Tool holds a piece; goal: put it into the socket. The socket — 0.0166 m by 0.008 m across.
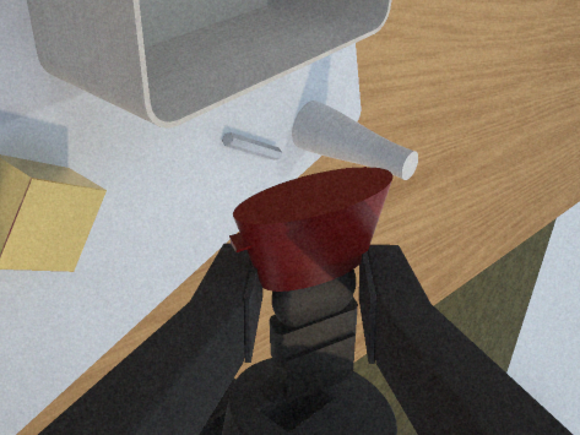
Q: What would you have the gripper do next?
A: Swing the piece's back end 8.3° right and 17.8° away from the camera, pivoting on its tip. Twist it 25.5° counterclockwise, as seen from its back end. Shift the piece 2 mm left and 6 mm towards the camera. Then guide it straight in.
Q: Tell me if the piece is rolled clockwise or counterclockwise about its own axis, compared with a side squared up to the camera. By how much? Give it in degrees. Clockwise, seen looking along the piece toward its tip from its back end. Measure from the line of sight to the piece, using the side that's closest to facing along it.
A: 26.2° counterclockwise
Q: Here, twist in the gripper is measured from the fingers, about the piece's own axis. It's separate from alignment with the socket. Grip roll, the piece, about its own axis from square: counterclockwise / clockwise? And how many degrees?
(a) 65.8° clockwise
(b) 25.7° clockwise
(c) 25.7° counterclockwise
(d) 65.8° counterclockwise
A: c
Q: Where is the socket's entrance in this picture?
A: (298, 402)
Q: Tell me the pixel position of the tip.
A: (313, 377)
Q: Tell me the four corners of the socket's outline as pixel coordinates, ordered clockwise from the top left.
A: (259, 409), (306, 378), (334, 396), (288, 430)
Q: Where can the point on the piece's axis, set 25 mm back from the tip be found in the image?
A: (314, 299)
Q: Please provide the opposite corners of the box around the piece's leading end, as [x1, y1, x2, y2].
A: [275, 354, 350, 403]
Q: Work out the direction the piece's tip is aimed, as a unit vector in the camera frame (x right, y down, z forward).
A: [-0.02, 0.84, 0.54]
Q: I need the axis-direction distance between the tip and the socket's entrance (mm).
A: 3
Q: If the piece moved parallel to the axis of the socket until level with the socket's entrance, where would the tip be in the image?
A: (310, 388)
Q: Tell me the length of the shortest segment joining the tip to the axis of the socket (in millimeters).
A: 6
